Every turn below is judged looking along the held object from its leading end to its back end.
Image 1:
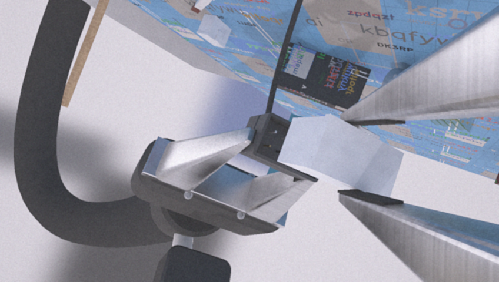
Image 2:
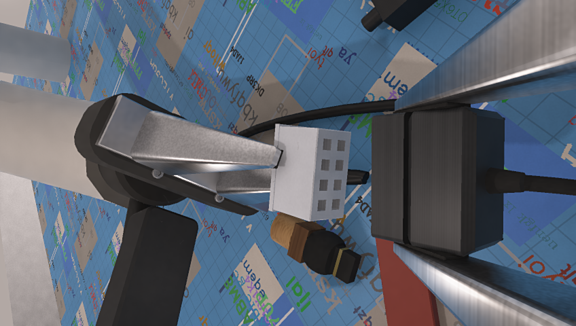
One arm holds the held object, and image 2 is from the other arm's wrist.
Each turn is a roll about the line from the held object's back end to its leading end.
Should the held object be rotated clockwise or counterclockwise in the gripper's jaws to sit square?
Clockwise
